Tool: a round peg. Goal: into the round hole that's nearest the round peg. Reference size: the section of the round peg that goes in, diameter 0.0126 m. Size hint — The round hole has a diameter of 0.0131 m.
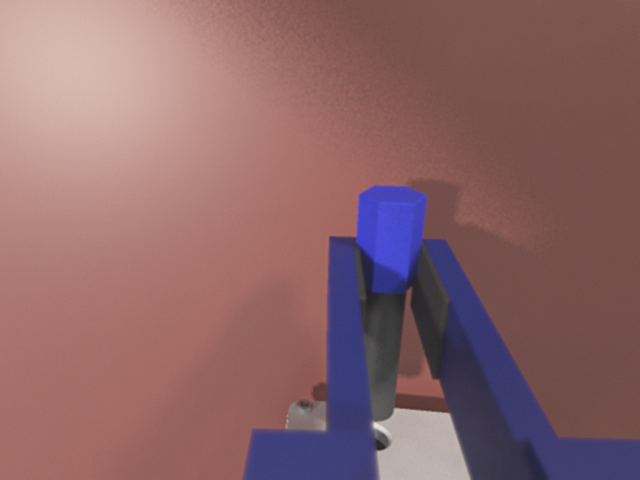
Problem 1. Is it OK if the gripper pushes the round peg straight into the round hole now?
Not yet. Swing the round peg's rear end 4° right and 9° away from the camera, pivoting on its tip. Then push it straight in.
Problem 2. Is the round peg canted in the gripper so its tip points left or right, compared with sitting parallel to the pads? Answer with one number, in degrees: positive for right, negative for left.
0
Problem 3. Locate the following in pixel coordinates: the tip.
(374, 410)
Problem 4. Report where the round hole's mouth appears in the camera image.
(369, 435)
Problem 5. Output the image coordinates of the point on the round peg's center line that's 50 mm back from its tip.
(386, 275)
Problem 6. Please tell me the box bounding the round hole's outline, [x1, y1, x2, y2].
[350, 423, 389, 449]
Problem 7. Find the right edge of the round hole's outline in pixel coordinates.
(389, 440)
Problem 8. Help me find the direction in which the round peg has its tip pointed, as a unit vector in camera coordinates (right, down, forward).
[-0.03, 0.92, 0.39]
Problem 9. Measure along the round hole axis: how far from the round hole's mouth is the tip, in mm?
9.8 mm
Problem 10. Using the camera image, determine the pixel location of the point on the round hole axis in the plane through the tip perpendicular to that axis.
(374, 410)
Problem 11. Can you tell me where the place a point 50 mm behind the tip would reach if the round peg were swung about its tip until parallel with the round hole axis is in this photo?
(398, 268)
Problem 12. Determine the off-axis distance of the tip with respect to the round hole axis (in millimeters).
0.1 mm
